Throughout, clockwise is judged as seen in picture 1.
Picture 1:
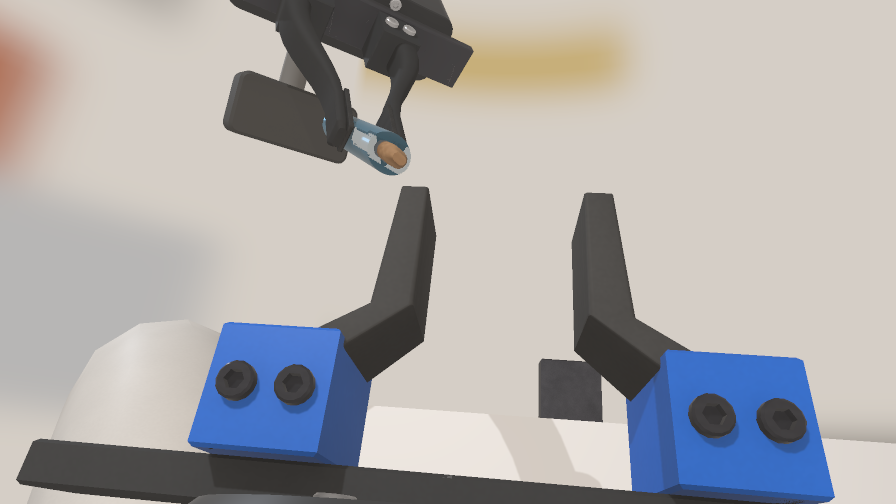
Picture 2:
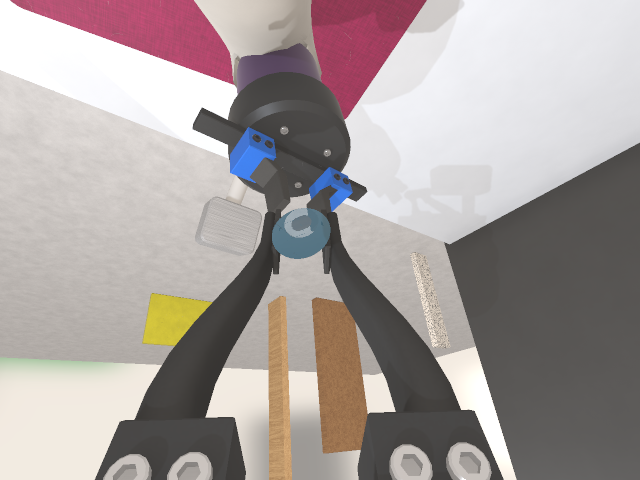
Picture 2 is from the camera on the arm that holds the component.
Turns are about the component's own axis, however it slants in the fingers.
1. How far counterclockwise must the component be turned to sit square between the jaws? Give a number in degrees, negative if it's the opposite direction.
21
